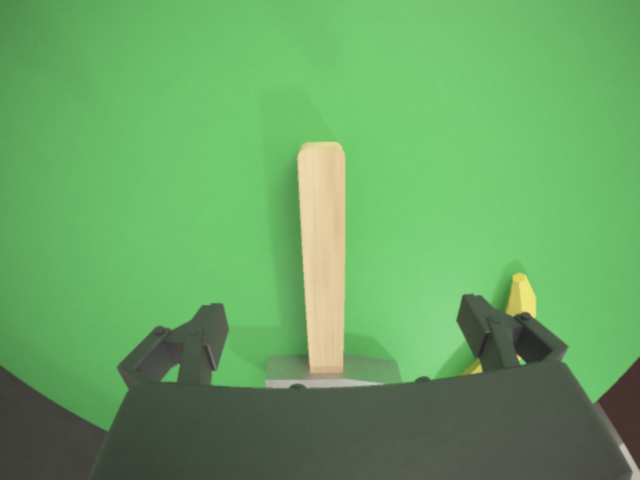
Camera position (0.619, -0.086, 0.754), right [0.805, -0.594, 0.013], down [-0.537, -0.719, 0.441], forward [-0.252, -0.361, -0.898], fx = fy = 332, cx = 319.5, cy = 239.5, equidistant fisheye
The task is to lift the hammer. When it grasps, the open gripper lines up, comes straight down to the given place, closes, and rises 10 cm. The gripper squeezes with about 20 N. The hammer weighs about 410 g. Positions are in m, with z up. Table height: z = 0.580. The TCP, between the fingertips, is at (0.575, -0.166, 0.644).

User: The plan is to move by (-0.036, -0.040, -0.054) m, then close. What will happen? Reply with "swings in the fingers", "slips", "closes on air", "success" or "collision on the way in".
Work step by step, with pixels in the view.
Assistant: Open fingertips: (249, 326) and (405, 321)
Their height above the table: 0.009 m
Way in: clear.
The fingers overlap it by 0.009 m from their tips.
Width at the pads: 0.021 m
Once gripped, the pads press on it head-on.
Weight: about 410 g
Center of mass: (322, 370), 0.040 m horizontally from the middle of where it's gripped
The pads can hold that.
Answer: success

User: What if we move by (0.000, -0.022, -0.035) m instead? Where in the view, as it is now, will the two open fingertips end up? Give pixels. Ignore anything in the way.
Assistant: (269, 302) and (451, 294)

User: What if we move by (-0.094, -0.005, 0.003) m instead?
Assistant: (129, 389) and (300, 402)

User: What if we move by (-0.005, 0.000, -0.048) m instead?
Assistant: (239, 266) and (420, 261)

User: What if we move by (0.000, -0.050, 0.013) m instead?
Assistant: (296, 398) and (497, 379)
